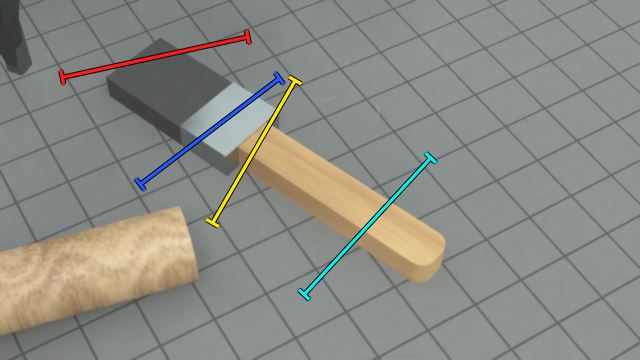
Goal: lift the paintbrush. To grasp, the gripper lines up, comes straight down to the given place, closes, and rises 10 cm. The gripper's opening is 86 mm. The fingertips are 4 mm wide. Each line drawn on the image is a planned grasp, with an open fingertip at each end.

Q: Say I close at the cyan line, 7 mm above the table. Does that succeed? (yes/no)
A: yes
